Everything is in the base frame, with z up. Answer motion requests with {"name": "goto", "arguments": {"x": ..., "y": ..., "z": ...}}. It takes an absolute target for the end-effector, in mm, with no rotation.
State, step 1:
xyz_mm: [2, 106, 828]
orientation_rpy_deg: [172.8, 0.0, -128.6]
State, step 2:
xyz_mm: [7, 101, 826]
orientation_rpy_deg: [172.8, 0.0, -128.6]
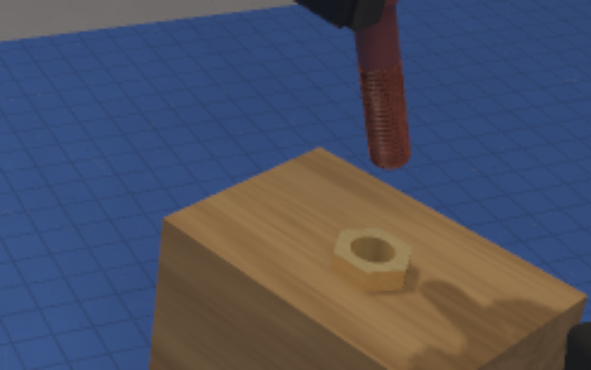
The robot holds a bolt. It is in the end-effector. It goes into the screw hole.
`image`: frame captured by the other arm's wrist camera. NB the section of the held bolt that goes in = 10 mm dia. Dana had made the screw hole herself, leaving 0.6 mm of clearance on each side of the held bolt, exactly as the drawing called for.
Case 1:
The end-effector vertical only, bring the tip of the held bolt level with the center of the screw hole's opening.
{"name": "goto", "arguments": {"x": 7, "y": 101, "z": 798}}

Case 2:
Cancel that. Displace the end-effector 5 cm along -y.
{"name": "goto", "arguments": {"x": 7, "y": 51, "z": 826}}
